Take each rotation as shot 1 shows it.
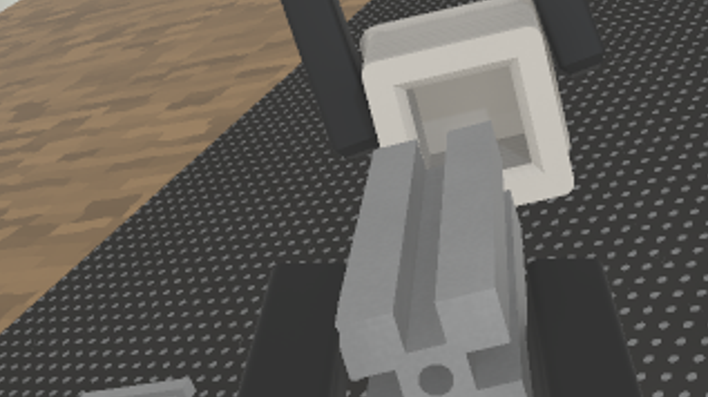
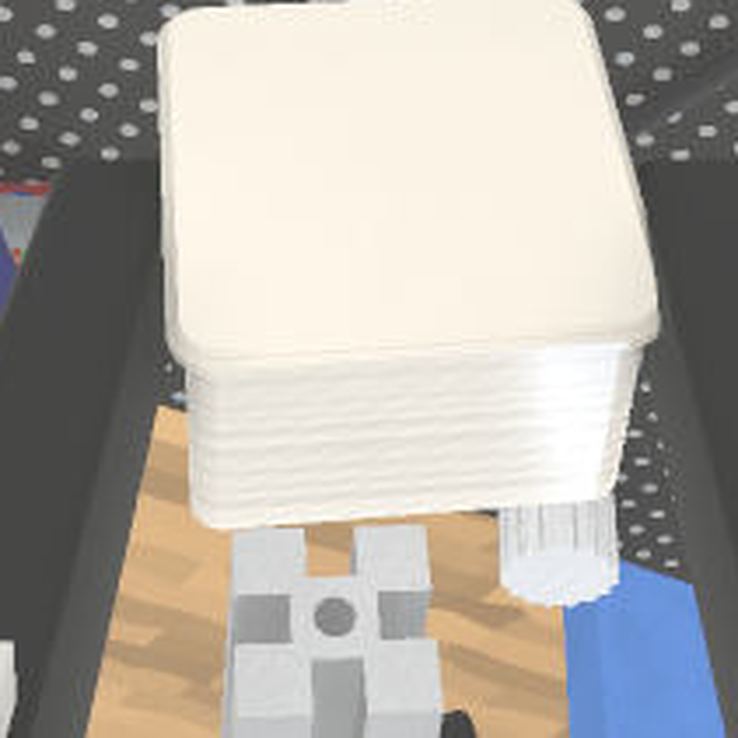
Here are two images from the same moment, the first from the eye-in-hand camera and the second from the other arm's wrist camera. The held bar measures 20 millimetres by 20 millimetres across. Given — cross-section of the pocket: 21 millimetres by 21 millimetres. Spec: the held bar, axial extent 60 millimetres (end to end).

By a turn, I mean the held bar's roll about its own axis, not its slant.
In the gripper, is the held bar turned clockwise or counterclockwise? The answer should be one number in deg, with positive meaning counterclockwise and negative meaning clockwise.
15
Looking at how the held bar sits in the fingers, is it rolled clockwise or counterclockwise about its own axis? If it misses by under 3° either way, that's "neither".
Counterclockwise
